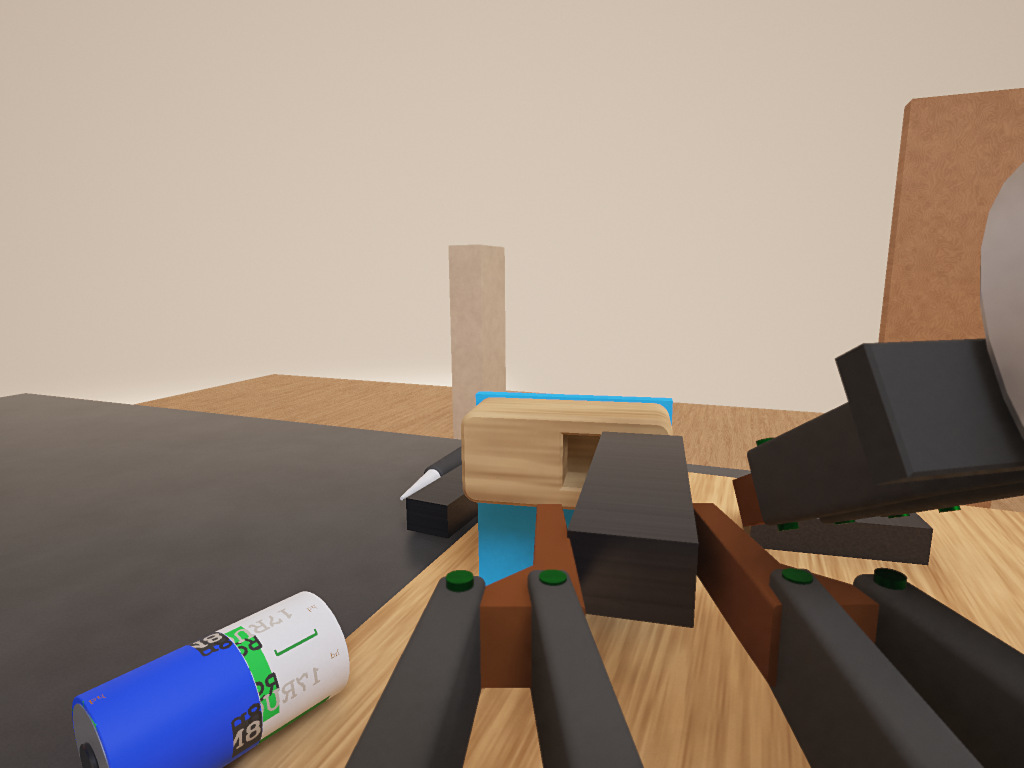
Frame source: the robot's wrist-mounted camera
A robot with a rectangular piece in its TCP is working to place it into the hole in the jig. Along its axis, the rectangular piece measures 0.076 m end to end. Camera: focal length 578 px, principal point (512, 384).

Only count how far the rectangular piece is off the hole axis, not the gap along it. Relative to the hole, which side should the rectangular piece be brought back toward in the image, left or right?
Left
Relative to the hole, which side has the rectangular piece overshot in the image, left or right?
Right
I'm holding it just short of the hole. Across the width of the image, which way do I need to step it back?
To the left.
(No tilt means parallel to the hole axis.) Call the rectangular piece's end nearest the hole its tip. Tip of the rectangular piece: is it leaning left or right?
Right.
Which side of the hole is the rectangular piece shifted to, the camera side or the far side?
The camera side, 5.0 mm.
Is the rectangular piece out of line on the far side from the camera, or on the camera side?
On the camera side, 5.0 mm.
